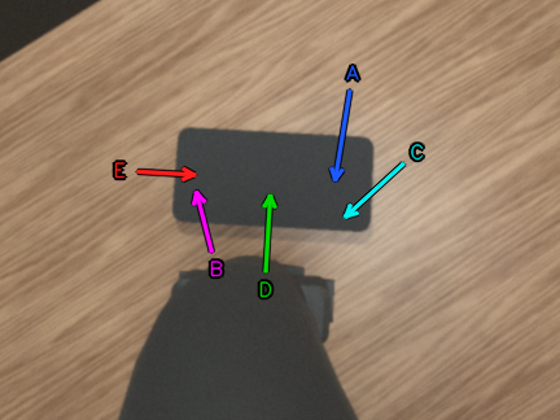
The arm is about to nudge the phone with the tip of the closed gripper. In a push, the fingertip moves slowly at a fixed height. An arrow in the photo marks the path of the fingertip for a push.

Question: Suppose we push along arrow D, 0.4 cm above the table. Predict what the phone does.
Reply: It slides along with almost no turn.
